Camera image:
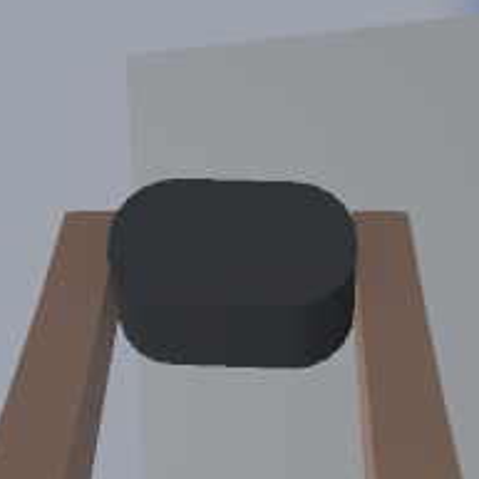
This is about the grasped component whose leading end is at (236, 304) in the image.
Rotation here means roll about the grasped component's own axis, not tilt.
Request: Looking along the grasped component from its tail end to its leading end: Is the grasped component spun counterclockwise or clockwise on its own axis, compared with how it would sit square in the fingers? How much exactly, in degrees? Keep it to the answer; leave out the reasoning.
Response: clockwise, 2.7°
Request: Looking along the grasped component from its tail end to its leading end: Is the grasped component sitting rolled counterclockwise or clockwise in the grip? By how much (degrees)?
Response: clockwise, 2.7°
